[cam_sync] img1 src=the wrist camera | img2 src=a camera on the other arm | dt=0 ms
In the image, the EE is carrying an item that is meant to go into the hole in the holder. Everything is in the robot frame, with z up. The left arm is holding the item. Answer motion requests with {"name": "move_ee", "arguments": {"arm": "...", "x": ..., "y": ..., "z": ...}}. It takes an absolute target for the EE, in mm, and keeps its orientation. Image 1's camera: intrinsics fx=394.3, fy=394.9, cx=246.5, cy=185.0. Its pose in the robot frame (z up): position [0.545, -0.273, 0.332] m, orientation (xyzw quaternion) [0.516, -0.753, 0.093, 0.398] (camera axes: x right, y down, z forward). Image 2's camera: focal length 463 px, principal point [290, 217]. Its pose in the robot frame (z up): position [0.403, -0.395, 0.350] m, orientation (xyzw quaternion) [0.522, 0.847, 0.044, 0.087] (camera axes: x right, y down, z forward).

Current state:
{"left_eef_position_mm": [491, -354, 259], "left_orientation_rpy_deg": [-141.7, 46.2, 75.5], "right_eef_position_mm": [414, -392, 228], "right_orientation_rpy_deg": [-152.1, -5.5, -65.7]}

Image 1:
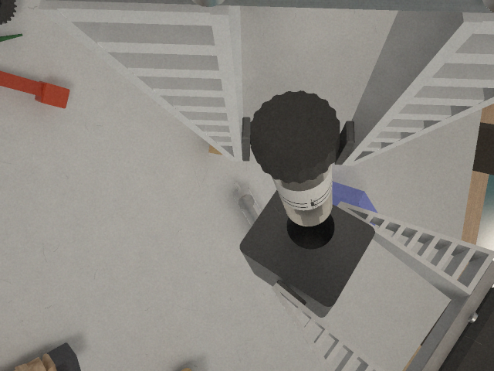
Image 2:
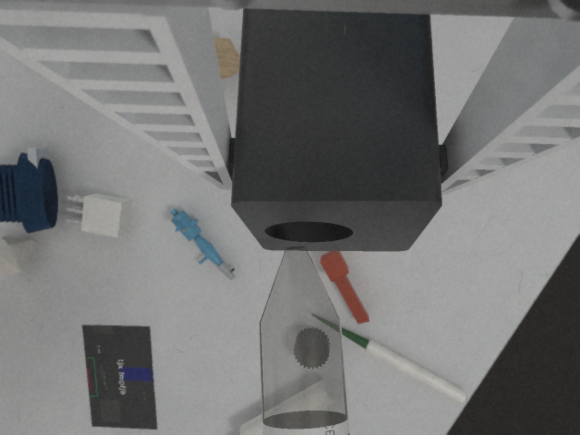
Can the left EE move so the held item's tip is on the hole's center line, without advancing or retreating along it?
{"name": "move_ee", "arguments": {"arm": "left", "x": 489, "y": -351, "z": 261}}
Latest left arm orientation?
[-141.7, 46.2, 75.5]
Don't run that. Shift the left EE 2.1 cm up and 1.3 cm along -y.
{"name": "move_ee", "arguments": {"arm": "left", "x": 491, "y": -367, "z": 280}}
